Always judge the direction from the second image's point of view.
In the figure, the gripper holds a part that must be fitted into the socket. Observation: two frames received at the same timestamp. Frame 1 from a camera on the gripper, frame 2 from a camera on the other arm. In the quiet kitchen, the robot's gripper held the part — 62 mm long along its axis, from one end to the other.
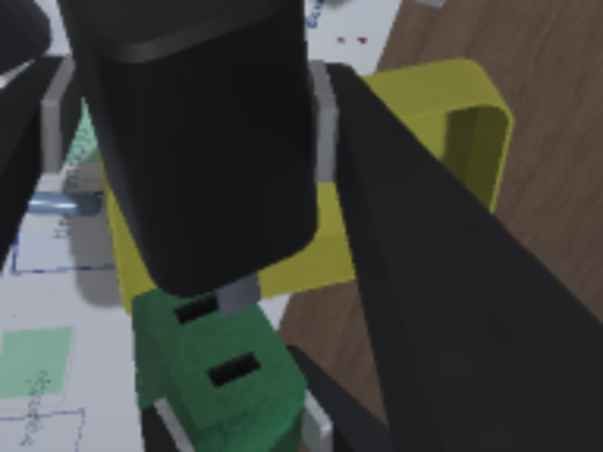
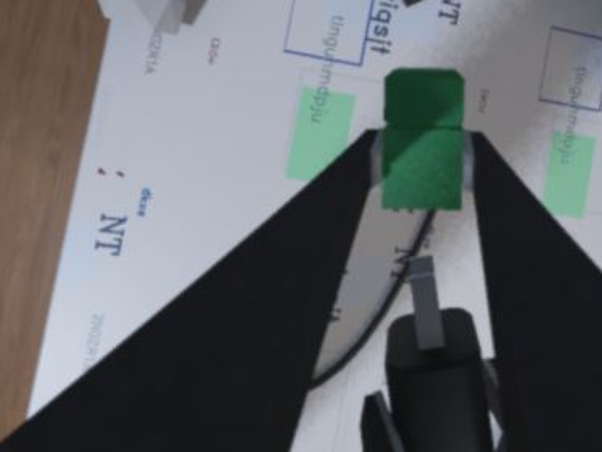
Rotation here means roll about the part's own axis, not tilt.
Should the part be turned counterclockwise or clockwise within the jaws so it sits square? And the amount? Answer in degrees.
Counterclockwise, 24°
